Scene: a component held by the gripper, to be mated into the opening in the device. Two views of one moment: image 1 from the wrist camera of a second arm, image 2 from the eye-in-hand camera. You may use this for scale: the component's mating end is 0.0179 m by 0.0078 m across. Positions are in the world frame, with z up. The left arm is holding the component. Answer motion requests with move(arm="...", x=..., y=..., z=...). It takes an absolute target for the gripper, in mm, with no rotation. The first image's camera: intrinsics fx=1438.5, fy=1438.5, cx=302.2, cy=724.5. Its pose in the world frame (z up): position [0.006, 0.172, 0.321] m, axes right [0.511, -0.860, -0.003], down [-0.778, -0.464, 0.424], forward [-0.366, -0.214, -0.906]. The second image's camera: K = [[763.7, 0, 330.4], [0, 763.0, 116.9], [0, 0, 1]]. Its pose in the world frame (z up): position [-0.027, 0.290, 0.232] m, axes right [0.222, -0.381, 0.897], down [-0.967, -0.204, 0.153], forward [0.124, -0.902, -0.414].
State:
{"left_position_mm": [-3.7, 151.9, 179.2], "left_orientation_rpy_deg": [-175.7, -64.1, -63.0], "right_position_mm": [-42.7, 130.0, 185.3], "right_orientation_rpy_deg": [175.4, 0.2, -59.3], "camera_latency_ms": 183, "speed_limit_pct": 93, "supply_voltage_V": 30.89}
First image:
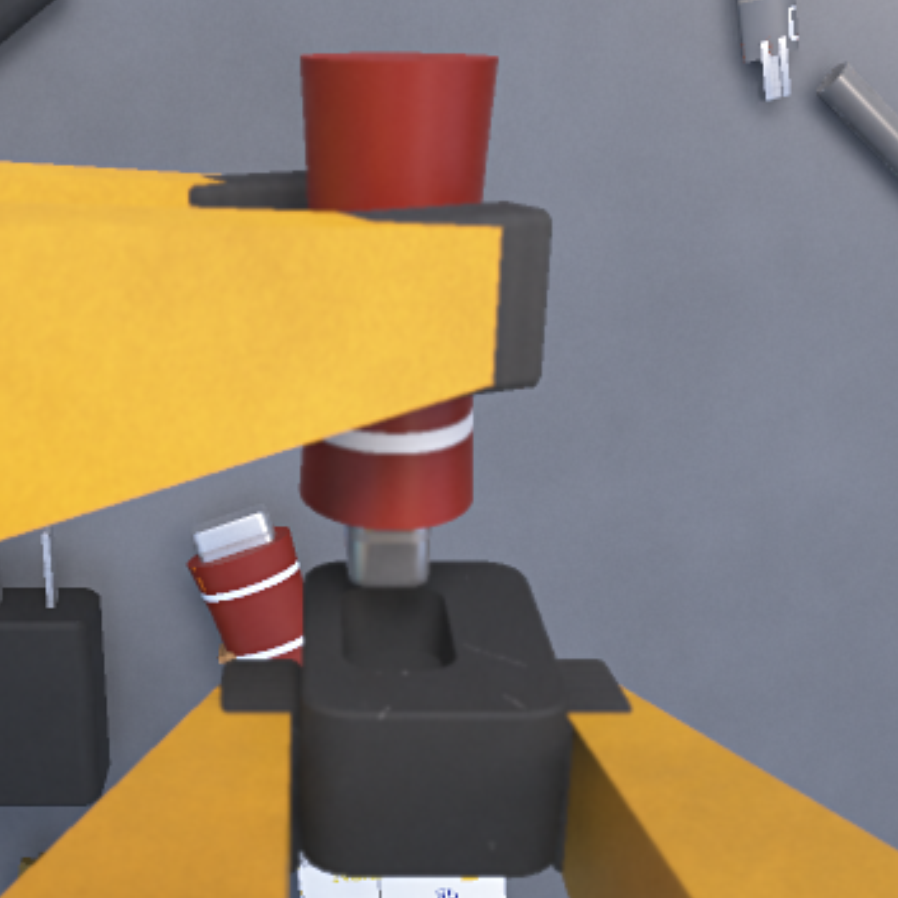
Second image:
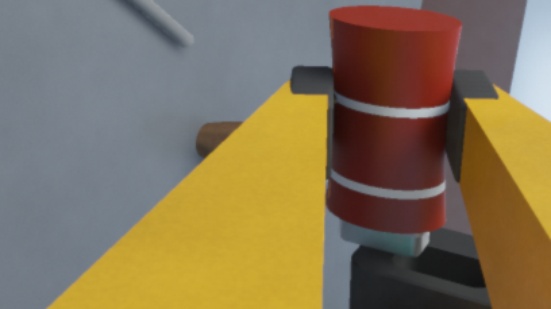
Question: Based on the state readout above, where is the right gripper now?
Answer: [-42.7, 130.0, 185.3]
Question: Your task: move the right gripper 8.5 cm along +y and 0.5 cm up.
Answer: move(arm="right", x=-42.7, y=215.0, z=190.3)
